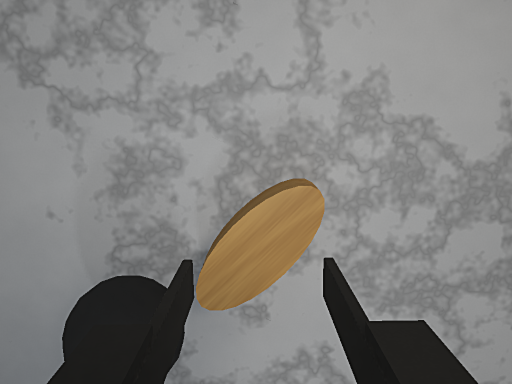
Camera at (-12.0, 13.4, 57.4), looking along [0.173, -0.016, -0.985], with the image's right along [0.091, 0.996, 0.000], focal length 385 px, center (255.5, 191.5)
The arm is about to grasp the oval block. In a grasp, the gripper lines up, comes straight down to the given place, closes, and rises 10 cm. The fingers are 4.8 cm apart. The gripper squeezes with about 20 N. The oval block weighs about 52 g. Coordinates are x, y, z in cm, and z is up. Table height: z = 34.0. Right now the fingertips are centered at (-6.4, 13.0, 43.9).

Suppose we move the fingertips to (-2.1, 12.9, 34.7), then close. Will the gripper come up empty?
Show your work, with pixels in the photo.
Open fingertips: (223, 285) and (300, 284)
Their height above the table: 0.7 cm
Way in: a finger hits the oval block at (215, 310).
Answer: Yes.

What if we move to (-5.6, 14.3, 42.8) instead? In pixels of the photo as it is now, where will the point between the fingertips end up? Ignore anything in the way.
(291, 282)

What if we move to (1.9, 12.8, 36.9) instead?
(267, 363)
